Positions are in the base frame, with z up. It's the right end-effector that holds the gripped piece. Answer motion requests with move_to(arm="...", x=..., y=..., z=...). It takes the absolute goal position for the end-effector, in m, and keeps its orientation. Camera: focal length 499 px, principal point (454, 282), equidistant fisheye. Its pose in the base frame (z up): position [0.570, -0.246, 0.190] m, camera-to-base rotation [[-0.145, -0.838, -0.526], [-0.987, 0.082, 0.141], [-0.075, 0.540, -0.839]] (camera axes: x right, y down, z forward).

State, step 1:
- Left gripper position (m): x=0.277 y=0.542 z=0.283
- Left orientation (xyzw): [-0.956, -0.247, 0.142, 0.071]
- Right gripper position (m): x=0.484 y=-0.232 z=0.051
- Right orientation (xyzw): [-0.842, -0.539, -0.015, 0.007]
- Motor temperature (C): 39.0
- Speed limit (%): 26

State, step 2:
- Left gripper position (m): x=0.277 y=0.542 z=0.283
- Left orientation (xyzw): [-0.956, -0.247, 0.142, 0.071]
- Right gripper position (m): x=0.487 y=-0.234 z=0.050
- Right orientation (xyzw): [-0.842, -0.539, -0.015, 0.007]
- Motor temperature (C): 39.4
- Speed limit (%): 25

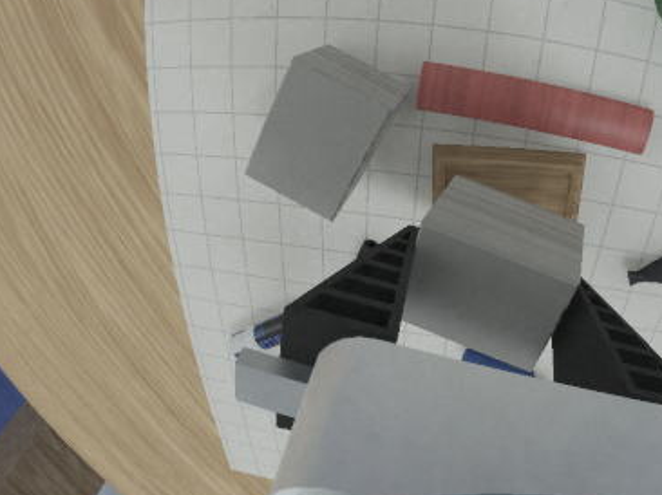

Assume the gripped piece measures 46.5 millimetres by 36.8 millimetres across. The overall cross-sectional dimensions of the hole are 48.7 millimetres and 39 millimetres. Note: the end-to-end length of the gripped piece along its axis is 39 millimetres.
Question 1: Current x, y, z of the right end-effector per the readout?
x=0.487 y=-0.234 z=0.050

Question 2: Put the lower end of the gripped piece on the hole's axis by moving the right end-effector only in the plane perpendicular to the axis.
move_to(arm="right", x=0.486, y=-0.235, z=0.050)

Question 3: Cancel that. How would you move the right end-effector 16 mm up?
move_to(arm="right", x=0.487, y=-0.234, z=0.066)
